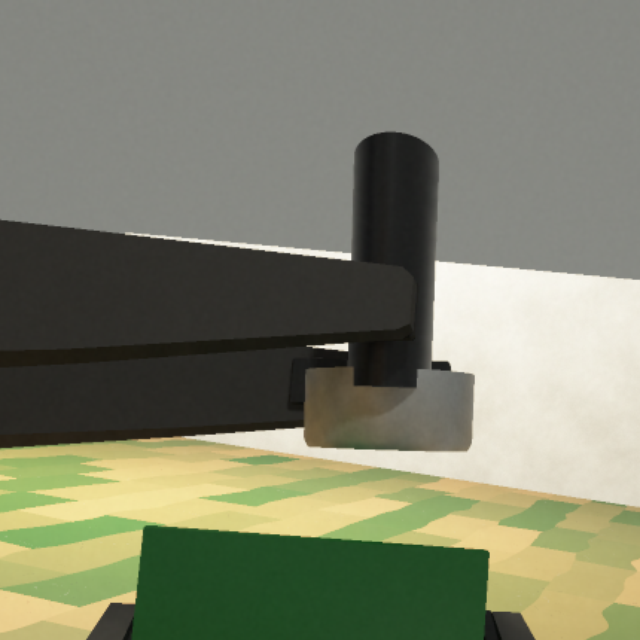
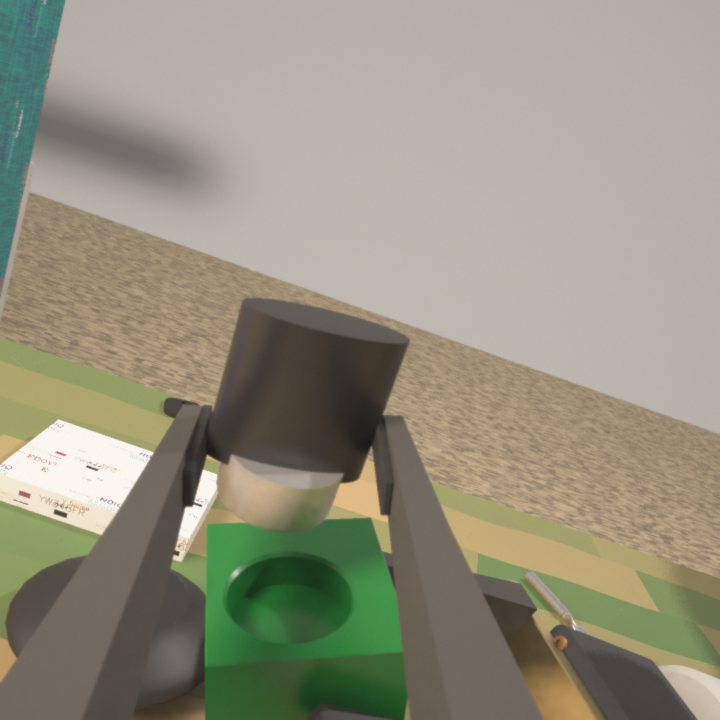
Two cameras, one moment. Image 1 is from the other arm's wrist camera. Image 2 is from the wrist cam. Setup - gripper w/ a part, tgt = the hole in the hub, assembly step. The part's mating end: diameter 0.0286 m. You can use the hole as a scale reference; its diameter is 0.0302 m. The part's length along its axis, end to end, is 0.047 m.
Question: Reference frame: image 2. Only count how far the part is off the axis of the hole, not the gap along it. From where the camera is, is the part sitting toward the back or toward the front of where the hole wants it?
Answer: back
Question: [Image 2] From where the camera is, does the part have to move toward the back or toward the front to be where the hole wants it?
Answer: front
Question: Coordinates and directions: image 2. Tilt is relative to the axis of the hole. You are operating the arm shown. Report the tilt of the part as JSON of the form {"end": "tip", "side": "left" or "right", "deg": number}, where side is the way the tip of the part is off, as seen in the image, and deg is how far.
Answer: {"end": "tip", "side": "left", "deg": 12.8}
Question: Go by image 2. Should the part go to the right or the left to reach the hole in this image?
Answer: The right
